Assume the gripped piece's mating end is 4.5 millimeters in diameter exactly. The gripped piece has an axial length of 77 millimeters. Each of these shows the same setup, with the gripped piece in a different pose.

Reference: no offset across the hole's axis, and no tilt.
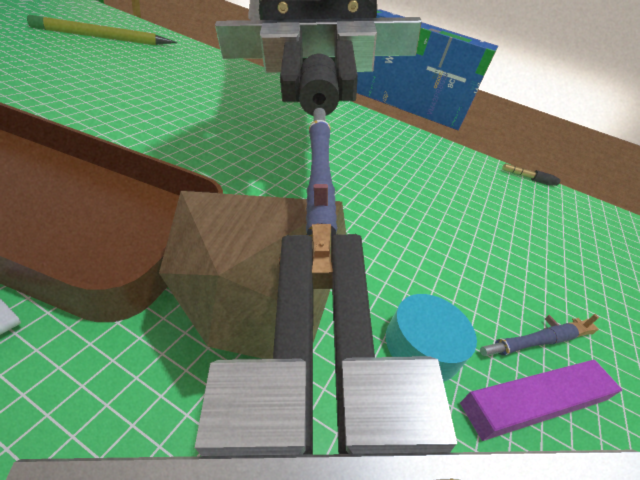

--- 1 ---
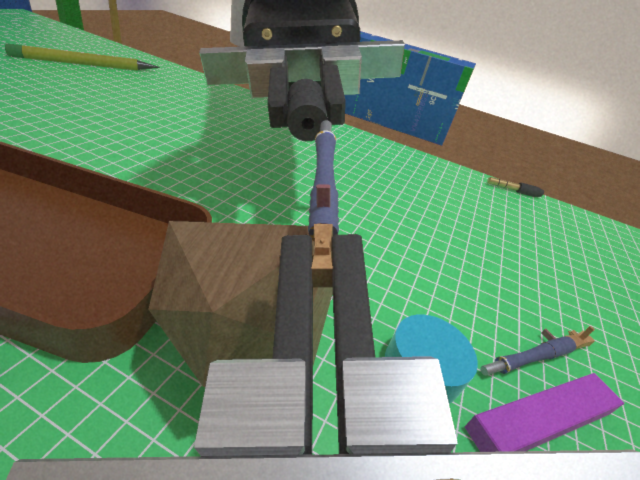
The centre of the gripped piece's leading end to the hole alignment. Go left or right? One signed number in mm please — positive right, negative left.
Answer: -7.1
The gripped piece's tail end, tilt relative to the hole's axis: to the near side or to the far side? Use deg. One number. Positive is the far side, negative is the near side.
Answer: -3
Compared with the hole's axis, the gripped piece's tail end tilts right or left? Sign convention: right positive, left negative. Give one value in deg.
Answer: -5
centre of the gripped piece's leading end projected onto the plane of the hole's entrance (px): (325, 122)

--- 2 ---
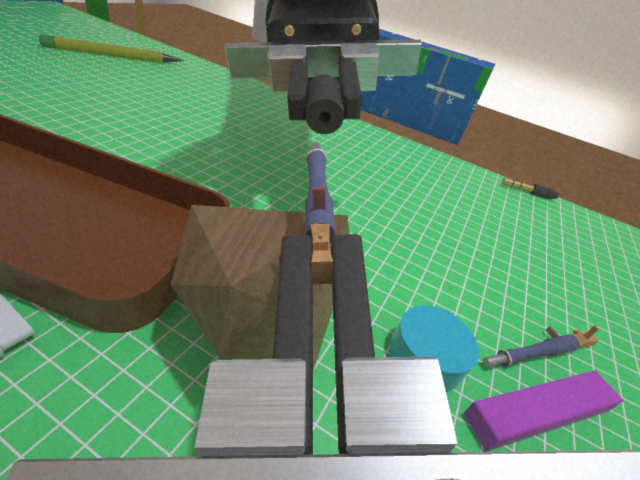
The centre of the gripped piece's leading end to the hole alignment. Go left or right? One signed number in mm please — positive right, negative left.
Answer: 4.0
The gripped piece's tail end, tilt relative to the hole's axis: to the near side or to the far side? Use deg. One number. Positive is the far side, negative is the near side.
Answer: -11
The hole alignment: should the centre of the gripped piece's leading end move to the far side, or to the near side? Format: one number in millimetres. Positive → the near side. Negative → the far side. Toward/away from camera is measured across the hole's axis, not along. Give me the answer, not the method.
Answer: 6.4
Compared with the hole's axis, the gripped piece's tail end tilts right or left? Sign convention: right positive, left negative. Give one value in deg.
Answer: 1
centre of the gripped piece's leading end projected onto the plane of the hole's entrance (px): (315, 131)

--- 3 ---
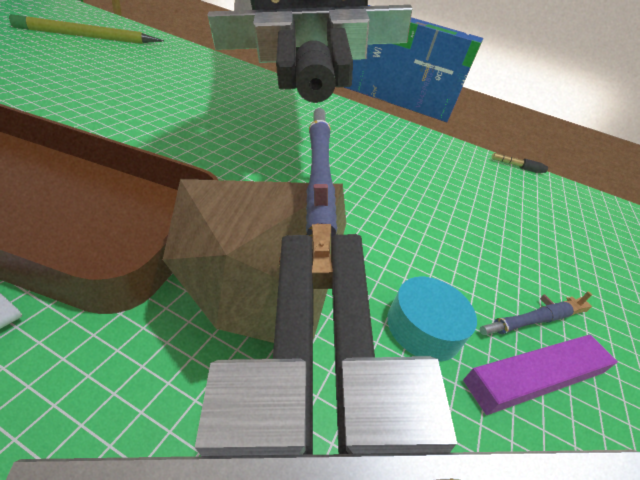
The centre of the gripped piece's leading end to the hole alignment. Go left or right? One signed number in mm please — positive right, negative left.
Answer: -0.3
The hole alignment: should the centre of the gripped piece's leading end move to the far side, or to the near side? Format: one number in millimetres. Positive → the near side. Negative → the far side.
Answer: 3.2
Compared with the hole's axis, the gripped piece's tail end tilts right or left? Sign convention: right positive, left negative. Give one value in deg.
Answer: -2
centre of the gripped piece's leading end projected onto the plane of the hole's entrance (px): (317, 91)

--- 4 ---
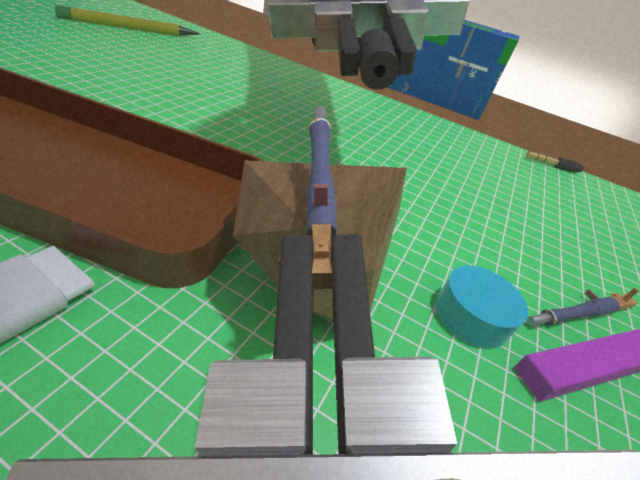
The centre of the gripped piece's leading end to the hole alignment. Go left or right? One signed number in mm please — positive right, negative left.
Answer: 25.7
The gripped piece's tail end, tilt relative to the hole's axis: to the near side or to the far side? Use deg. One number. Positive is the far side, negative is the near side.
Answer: 1
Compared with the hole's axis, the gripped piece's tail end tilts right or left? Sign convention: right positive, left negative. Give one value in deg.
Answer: 0
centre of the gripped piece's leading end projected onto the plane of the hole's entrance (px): (318, 81)

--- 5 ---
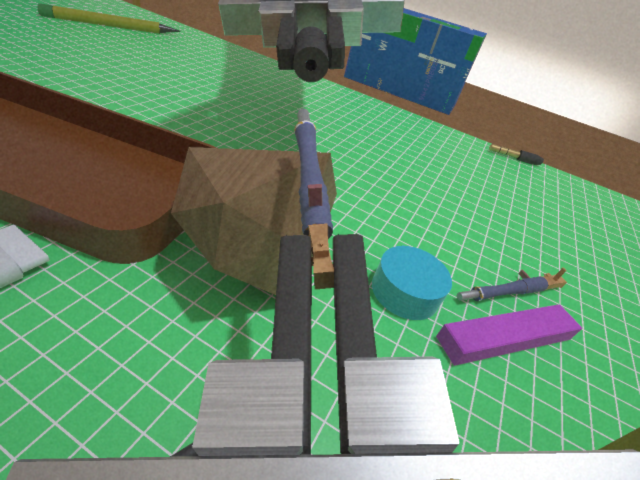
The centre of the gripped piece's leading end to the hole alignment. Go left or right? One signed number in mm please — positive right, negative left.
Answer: 2.8
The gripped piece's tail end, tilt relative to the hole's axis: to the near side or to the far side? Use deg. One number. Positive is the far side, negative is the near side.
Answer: -1
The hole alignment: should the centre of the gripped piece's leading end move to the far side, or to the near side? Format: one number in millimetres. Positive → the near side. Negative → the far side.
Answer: 0.3
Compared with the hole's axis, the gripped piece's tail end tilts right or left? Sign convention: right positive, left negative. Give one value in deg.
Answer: 5
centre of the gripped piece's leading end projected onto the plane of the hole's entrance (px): (304, 65)

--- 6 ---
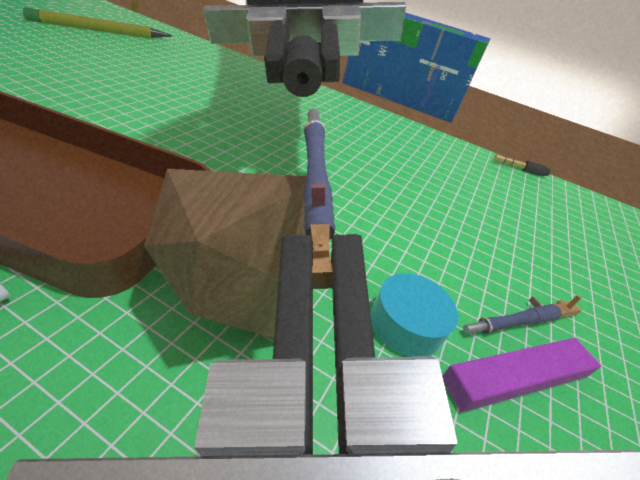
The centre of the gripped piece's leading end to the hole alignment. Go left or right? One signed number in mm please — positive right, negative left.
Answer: -4.7
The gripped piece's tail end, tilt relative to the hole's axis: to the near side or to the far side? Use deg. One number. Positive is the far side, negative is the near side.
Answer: 0
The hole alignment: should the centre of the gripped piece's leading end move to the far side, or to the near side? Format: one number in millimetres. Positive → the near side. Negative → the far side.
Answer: 3.7
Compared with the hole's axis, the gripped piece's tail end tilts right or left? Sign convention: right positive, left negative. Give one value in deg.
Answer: 2
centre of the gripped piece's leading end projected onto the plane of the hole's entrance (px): (313, 87)

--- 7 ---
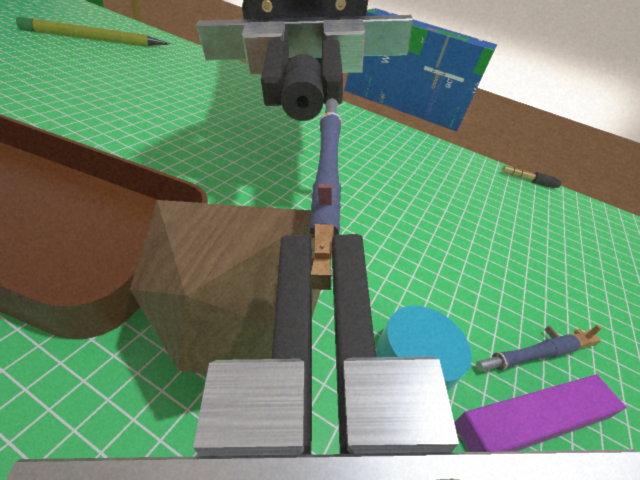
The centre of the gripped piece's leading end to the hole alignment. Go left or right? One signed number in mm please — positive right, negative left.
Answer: -11.2
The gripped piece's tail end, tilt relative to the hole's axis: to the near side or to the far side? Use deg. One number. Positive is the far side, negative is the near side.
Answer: 3
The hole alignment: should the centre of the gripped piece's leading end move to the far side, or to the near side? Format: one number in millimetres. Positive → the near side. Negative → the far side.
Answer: -0.4
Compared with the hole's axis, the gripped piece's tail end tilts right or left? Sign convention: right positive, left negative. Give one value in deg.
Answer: -4
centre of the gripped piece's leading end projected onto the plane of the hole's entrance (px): (331, 100)
